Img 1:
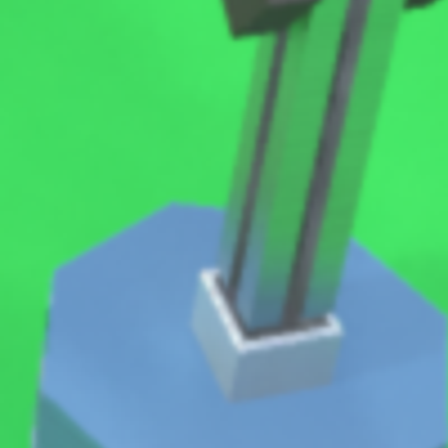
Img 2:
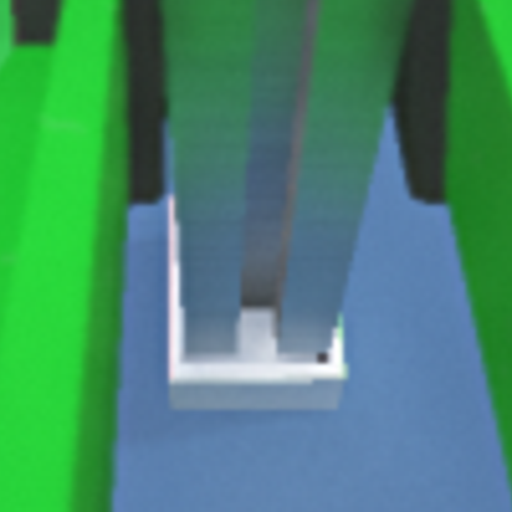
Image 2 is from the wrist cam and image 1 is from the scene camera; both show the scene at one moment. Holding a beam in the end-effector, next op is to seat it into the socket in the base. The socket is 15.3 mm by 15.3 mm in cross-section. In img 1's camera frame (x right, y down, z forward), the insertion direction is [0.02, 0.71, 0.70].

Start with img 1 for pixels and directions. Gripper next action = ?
It's lined up and straight, so push it straight in.
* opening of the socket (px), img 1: [271, 300]
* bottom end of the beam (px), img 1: [273, 288]
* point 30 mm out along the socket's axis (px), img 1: [297, 177]
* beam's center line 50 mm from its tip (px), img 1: [318, 76]
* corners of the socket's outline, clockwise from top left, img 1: [212, 275], [297, 260], [331, 326], [244, 342]
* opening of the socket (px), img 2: [253, 283]
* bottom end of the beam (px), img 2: [254, 275]
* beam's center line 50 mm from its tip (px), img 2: [266, 94]
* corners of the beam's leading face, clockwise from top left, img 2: [182, 201], [320, 200], [330, 354], [183, 355]
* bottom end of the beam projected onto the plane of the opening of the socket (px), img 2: [253, 283]
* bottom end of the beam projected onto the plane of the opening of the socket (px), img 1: [271, 300]
